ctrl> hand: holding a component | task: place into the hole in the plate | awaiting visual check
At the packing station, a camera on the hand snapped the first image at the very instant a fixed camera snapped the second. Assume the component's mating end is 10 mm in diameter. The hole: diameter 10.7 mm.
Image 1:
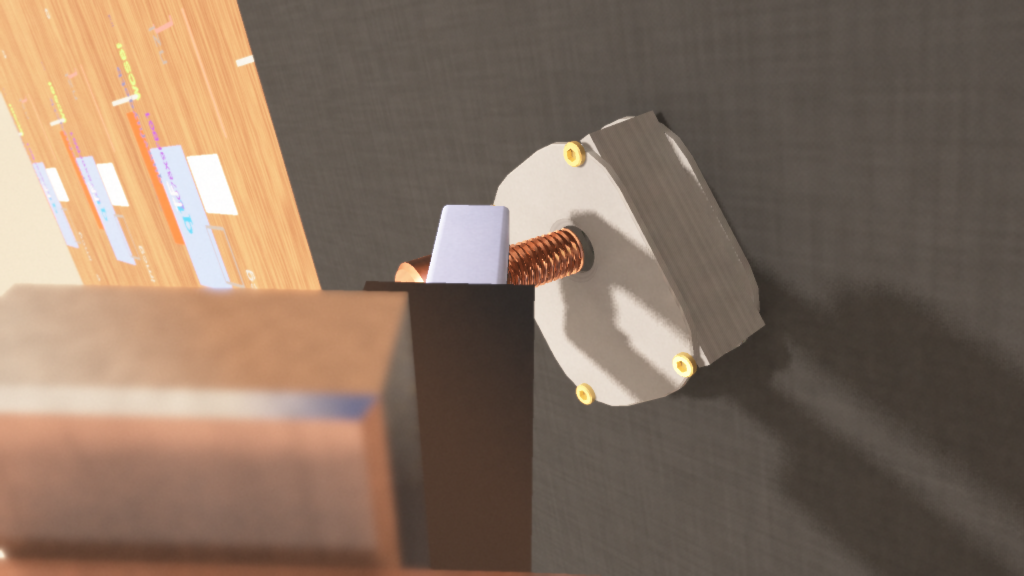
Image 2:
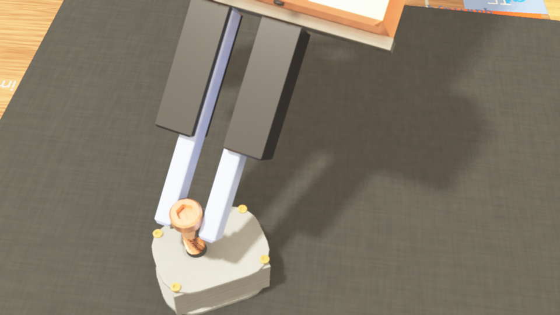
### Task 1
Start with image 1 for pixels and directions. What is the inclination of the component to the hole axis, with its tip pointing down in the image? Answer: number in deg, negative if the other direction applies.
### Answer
6
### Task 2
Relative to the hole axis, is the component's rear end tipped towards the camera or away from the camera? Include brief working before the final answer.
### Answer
Tip at (571, 250)
10 mm back along its center line: (531, 263)
If it were straight, that would be at (537, 266)
The difference has a component of 3.7 px away from the camera
At about 2.97 px/mm, that's 3.7 / 2.97 = 1.2 mm
Its rear end leans asin(1.2 / 10) = 7° that way, so its tip points towards the camera
Answer: away
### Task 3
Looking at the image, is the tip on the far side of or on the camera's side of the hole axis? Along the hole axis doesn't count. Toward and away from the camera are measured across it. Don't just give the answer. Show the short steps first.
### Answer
Image 1: tip at (571, 250), hole at (572, 250)
Image 2: tip at (195, 245), hole at (196, 248)
Let g be the gap along the axis, d the offset away from image 1's camera, and s the offset downward in image 1
s ≈ -0.3 mm
In image 1 it looks 0.2 mm out along the axis: 0.77 g + 0.64 d = 0.2
In image 2 it looks 1.1 mm out along the axis: 0.55 g - 0.82 d + 0.14 s = 1.1
Solving: g = 0.9 mm, d = -0.8 mm
Answer: camera's side
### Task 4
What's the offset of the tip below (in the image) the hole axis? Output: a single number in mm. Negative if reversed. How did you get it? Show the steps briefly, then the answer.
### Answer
Tip at (571, 250), hole at (572, 250)
Gap along the axis ≈ 0.9 mm
Pushed straight in, it lands at (574, 248)
Its miss has a component of 1.2 px up in the image
Scale that way ≈ 4.74 px/mm
Offset = 1.2 / 4.74 = 0.3 mm
Answer: -0.3
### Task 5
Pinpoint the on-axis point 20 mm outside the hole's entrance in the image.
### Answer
(502, 285)
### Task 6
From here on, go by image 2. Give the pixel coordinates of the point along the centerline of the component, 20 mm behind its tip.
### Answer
(190, 228)
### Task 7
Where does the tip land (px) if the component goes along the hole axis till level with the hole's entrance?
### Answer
(195, 246)
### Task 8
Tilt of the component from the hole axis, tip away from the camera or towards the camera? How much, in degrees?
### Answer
8° away
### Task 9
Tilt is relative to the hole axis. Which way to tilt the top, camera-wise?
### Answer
Away from the camera.
